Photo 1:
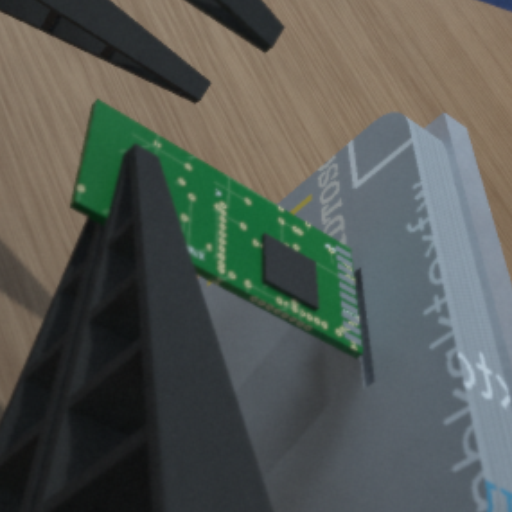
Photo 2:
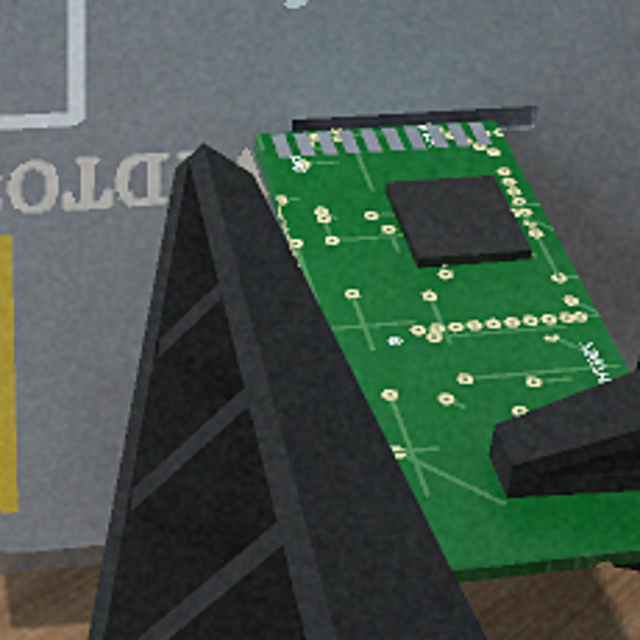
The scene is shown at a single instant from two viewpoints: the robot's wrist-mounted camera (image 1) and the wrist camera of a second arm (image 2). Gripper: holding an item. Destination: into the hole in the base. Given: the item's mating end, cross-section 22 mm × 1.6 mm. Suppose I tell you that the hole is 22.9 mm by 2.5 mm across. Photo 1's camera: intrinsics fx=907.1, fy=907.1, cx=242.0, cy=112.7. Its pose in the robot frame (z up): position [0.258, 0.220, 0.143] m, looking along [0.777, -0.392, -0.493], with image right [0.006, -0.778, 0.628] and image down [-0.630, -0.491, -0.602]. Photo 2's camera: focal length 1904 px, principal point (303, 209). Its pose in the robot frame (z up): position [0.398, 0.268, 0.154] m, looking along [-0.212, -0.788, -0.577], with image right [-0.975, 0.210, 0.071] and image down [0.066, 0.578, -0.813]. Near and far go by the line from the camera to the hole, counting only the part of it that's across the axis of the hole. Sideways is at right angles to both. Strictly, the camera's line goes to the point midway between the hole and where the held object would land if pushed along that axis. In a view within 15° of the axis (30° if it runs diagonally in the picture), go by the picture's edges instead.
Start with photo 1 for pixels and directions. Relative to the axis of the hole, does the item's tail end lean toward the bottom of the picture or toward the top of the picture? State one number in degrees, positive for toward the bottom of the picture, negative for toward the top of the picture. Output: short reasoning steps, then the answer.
Tip at (354, 301)
50 mm back along its center line: (100, 158)
If it were straight, that would be at (100, 158)
The difference has a component of 0.0 px toward the top of the picture
At about 7.02 px/mm, that's 0.0 / 7.02 = 0.0 mm
Its tail end leans asin(0.0 / 50) = 0° that way
Answer: 0

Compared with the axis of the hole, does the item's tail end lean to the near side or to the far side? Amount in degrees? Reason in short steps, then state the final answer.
If it were straight, the item would be seen about 55° from end-on
It's seen about 55° from end-on
Its tail end leans 55 - 55 = 0°
Answer: 0 degrees

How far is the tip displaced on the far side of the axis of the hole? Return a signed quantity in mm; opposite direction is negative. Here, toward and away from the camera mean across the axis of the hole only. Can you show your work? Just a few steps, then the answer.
Photo 1: tip at (354, 301), hole at (362, 324)
Photo 2: tip at (375, 133), hole at (415, 124)
Let g be the gap along the axis, d the offset away from photo 1's camera, and s the offset downward in photo 1
s ≈ -2.7 mm
In photo 1 it looks 2.8 mm out along the axis: 0.81 g + 0.59 d + 0.01 s = 2.8
In photo 2 it looks -3.6 mm across the axis (right is positive): -0.97 d + 0.23 s = -3.6
Solving: g = 1.3 mm, d = 3.1 mm
Answer: 3.1

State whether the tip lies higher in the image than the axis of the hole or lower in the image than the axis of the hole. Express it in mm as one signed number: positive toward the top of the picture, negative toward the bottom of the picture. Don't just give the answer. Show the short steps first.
Tip at (354, 301), hole at (362, 324)
Gap along the axis ≈ 1.3 mm
Pushed straight in, it lands at (360, 304)
Its miss has a component of 16.7 px toward the top of the picture
Scale that way ≈ 6.15 px/mm
Offset = 16.7 / 6.15 = 2.7 mm
Answer: 2.7
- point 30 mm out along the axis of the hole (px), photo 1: (216, 244)
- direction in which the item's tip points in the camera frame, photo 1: [0.78, 0.49, 0.39]
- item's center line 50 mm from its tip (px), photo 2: (551, 535)
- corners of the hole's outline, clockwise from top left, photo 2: (292, 119), (538, 105), (534, 128), (290, 143)
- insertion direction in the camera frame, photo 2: [-0.21, -0.58, 0.79]
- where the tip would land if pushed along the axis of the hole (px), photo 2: (371, 125)

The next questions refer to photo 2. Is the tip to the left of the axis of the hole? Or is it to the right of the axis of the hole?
left

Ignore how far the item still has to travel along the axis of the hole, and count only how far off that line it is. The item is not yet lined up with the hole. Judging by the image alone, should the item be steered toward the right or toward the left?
Toward the right
